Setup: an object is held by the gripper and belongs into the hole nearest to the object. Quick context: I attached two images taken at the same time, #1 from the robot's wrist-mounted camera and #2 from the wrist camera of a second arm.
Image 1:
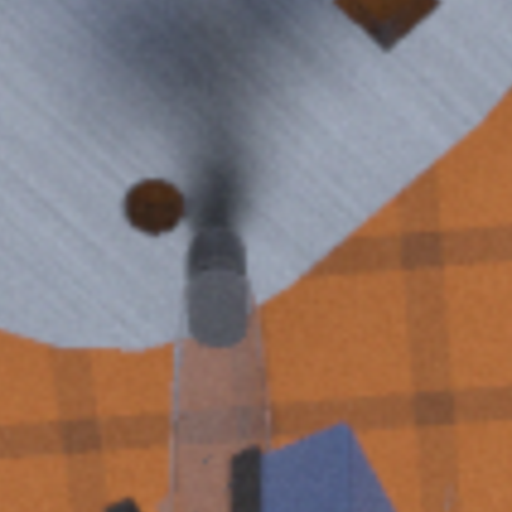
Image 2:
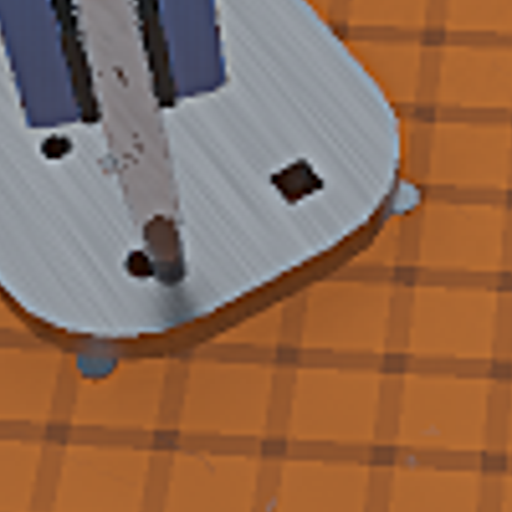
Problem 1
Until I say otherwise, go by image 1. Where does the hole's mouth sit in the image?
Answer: (154, 208)
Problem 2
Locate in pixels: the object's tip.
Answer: (216, 252)
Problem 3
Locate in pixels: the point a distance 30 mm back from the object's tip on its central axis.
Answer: (222, 501)
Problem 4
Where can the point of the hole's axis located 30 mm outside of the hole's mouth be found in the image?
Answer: (140, 417)
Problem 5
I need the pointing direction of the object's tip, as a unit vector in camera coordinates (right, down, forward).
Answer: [0.00, -0.50, 0.87]
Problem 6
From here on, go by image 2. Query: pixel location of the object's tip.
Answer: (170, 271)
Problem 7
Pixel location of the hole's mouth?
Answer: (142, 263)
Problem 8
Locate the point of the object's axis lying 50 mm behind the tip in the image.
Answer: (105, 13)
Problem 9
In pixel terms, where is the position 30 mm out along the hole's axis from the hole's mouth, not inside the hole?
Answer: (104, 104)
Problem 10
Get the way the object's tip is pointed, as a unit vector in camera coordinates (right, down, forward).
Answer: [0.03, 0.40, 0.91]
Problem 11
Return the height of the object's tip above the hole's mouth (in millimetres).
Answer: 2.4 mm
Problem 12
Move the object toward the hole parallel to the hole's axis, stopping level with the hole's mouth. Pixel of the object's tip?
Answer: (172, 282)
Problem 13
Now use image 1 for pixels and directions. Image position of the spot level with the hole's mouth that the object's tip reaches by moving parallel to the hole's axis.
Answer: (216, 237)
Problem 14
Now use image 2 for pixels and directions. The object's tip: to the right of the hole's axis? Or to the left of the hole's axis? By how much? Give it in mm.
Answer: Right, 3.1 mm
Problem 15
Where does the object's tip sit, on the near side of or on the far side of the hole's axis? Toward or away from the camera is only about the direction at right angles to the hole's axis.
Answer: Near side
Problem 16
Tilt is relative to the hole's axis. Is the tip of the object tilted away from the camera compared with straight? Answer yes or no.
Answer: yes
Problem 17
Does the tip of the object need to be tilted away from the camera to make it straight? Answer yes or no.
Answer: no
